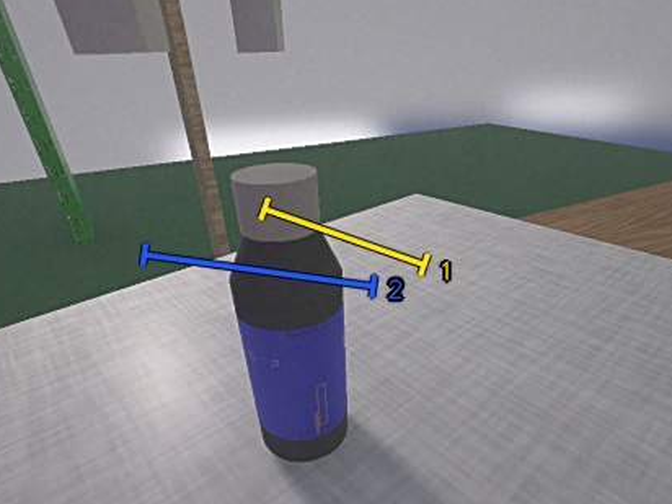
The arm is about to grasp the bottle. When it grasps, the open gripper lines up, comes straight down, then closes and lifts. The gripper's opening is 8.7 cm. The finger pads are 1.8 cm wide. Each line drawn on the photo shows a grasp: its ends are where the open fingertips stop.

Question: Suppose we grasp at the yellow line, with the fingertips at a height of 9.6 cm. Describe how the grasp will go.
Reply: A finger catches its edge, and pushes it aside.
